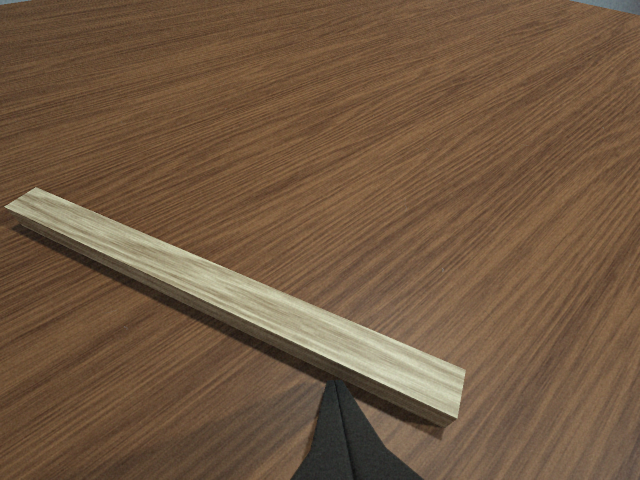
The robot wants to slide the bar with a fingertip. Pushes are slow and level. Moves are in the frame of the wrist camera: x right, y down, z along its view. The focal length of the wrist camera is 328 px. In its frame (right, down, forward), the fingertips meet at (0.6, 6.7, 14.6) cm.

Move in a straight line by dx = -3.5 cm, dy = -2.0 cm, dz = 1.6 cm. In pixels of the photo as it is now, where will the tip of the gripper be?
(263, 335)

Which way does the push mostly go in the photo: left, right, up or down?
left

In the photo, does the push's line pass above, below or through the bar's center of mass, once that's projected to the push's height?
Through it

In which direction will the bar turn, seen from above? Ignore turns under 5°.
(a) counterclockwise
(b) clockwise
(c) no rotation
c

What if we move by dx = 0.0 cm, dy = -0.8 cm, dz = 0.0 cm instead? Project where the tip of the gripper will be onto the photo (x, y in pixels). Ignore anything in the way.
(334, 370)

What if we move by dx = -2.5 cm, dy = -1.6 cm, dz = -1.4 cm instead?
(274, 365)

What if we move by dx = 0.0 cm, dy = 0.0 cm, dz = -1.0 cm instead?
(335, 400)

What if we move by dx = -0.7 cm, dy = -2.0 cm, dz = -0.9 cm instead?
(317, 351)
